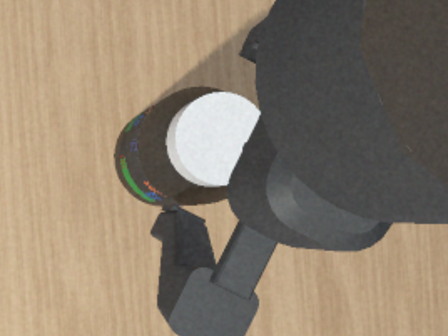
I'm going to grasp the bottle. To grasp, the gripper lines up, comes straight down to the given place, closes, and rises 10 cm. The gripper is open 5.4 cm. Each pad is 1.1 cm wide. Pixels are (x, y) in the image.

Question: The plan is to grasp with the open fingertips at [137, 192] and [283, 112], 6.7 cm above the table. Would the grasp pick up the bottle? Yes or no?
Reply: Yes
